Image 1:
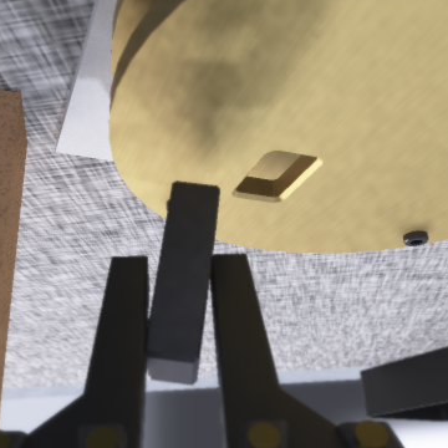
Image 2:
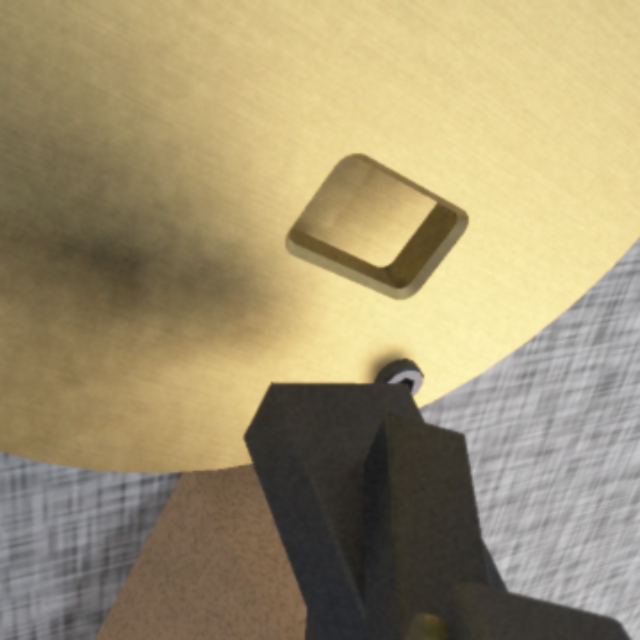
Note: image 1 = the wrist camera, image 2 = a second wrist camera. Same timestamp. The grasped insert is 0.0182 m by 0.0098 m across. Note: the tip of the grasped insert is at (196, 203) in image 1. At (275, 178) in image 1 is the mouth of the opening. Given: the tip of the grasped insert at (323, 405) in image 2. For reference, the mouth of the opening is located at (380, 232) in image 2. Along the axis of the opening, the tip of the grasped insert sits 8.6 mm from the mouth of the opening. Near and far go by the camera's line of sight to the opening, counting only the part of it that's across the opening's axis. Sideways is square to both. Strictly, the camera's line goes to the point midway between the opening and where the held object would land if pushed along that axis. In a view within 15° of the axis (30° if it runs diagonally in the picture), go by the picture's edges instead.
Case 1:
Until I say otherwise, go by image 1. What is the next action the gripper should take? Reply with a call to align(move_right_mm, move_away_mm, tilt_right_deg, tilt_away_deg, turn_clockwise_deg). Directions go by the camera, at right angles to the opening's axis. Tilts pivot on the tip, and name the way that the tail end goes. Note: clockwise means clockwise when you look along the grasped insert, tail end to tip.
align(17.7, 7.3, 9, 4, 19)
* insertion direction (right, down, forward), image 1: [-0.02, -0.90, 0.43]
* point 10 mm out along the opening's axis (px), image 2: (422, 282)
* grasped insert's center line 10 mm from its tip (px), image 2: (352, 472)
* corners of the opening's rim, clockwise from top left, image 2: (350, 156), (466, 220), (407, 297), (287, 244)
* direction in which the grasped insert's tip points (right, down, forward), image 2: [-0.36, -0.76, 0.53]
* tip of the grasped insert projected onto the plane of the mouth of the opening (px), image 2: (293, 359)
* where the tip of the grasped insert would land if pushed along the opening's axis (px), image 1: (194, 168)

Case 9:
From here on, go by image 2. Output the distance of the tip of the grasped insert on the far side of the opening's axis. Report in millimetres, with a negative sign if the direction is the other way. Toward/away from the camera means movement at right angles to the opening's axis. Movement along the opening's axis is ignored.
8

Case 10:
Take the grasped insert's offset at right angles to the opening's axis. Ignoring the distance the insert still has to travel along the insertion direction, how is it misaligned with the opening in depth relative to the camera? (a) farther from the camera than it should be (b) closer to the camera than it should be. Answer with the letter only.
a
